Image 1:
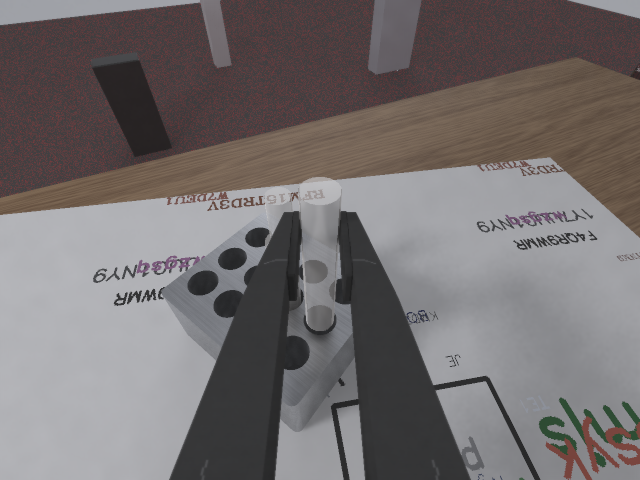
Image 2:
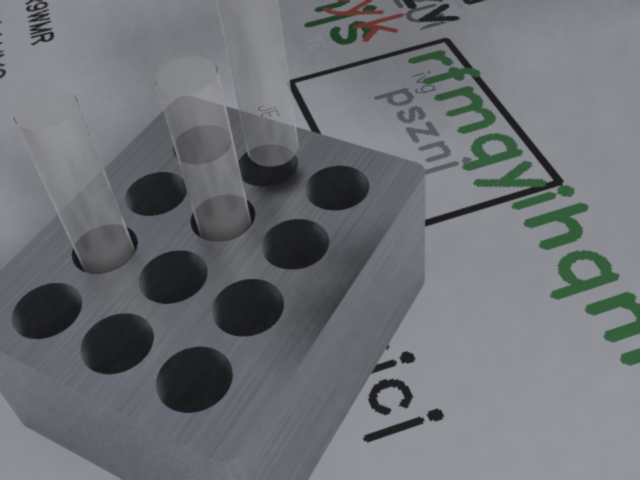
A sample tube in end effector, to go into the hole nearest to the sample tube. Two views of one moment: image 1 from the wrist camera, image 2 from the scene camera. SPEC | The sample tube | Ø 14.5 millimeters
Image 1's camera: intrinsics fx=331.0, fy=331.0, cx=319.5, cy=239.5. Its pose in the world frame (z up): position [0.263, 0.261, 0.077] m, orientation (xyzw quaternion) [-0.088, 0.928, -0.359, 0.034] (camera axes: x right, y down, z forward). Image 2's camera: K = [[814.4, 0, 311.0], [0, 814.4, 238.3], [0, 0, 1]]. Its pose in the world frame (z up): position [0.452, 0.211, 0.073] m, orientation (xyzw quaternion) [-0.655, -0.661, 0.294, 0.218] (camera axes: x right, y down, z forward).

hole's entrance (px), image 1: (320, 319)
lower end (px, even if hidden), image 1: (319, 319)
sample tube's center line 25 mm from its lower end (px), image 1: (319, 292)
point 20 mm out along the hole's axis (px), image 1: (320, 299)
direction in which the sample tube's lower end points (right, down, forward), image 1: [0.00, 0.67, 0.74]
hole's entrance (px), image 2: (267, 164)
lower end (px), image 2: (273, 150)
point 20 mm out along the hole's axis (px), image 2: (256, 109)
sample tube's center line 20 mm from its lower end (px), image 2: (263, 93)
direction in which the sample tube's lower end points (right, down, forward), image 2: [0.10, 0.67, 0.73]
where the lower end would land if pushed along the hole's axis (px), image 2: (275, 163)
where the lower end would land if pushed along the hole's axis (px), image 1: (319, 323)

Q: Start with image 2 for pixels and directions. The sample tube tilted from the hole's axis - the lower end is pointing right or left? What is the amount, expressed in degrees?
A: 0 degrees
